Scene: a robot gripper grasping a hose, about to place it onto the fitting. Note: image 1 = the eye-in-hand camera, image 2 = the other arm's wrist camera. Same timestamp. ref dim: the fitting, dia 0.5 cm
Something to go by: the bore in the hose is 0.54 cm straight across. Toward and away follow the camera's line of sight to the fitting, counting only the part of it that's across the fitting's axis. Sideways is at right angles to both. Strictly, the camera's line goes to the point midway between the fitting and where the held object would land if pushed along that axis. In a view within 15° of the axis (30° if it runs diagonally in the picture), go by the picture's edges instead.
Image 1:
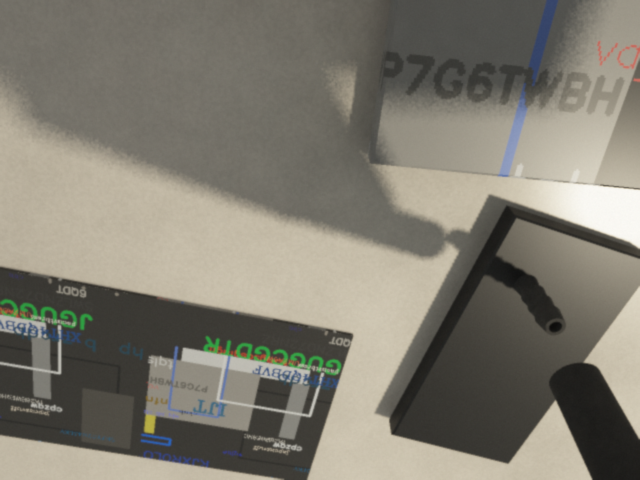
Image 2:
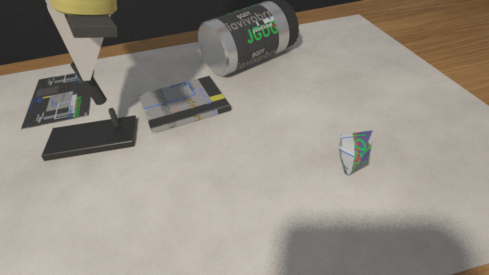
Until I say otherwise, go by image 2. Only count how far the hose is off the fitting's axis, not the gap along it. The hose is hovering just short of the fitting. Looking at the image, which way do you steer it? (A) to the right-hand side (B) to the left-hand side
A

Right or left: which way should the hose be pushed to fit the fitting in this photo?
It should be pushed to the right.

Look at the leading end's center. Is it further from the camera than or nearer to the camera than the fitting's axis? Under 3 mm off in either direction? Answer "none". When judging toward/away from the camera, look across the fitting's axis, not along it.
none

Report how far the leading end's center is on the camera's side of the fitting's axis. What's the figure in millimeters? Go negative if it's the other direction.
0

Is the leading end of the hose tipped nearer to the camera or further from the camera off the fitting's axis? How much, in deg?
further, 0.8 degrees

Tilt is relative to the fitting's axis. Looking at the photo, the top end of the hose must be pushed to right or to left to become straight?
right

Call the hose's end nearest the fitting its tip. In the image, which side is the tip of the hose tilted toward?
Right
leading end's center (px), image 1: (573, 377)
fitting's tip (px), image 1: (555, 327)
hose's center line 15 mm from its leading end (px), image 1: (615, 459)
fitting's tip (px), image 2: (110, 109)
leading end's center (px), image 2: (101, 101)
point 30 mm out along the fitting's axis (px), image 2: (97, 74)
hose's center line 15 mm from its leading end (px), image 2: (91, 85)
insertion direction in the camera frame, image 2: [0.07, 0.77, 0.63]
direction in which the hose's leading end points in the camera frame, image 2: [0.21, 0.70, 0.69]
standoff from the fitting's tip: 9 mm
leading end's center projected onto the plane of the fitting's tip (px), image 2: (105, 111)
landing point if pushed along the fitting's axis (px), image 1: (552, 345)

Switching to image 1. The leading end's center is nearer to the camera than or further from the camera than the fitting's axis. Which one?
further
